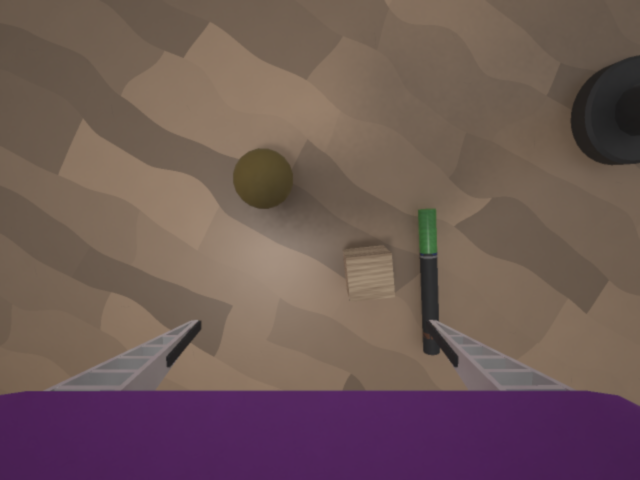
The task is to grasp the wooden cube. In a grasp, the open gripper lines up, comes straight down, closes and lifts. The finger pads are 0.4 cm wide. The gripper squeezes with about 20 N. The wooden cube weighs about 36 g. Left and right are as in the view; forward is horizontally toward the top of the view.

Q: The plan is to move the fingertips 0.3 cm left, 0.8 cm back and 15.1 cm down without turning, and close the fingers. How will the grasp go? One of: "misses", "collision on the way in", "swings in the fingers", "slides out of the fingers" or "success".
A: collision on the way in
